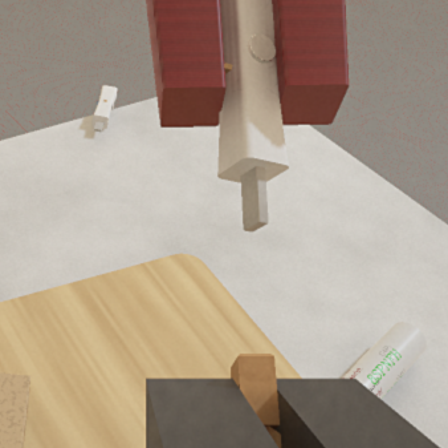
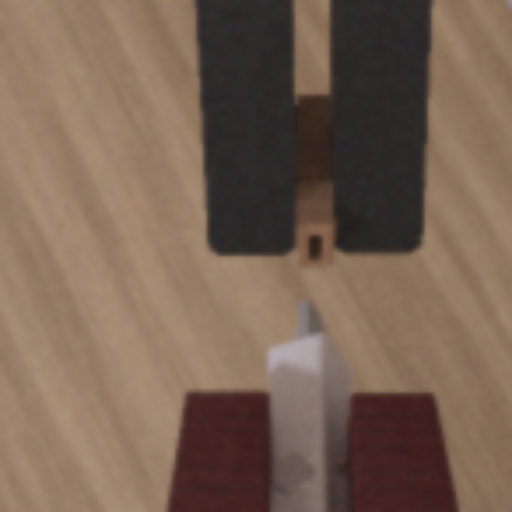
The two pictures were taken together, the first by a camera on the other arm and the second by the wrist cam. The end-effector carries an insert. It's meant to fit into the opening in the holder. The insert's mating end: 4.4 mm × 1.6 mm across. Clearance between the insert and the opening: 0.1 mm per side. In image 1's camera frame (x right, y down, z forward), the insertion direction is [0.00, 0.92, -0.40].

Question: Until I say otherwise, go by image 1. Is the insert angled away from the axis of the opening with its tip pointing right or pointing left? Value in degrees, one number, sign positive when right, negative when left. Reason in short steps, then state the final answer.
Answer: Tip at (255, 227)
30 mm back along its center line: (246, 48)
If it were straight, that would be at (242, 48)
The difference has a component of 3.5 px right
At about 6.4 px/mm, that's 3.5 / 6.4 = 0.5 mm
Its tail end leans asin(0.5 / 30) = 1° that way, so its tip points left
=> -1
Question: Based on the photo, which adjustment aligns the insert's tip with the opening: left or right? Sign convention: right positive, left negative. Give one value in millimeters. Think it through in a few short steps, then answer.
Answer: Tip at (255, 227), opening at (251, 359)
Gap along the axis ≈ 18.0 mm
Pushed straight in, it lands at (264, 349)
Its miss has a component of 13.8 px right
Scale that way ≈ 7.18 px/mm
Offset = 13.8 / 7.18 = 1.9 mm
=> -1.9
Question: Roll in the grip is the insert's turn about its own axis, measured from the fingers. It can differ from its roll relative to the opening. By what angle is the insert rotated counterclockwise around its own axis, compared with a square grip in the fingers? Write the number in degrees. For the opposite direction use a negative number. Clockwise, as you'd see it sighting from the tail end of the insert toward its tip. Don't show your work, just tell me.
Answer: +27
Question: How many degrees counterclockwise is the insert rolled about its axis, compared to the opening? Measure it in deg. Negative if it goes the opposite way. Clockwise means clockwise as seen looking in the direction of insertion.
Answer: +25
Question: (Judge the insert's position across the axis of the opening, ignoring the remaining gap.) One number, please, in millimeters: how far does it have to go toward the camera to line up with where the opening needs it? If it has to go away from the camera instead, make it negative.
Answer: -5.7 mm
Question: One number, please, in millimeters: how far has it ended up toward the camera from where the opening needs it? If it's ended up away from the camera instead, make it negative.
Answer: +5.7 mm
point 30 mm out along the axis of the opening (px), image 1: (238, 167)
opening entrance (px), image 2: (315, 248)
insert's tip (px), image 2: (310, 311)
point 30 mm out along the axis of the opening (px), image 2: (319, 415)
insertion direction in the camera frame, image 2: [0.01, -0.78, 0.63]
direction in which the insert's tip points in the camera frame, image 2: [0.03, -0.78, 0.63]
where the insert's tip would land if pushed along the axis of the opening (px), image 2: (308, 216)
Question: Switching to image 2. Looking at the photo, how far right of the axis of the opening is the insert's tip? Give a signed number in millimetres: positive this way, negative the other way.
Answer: -0.8
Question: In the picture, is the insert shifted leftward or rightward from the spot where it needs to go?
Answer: It's shifted leftward.
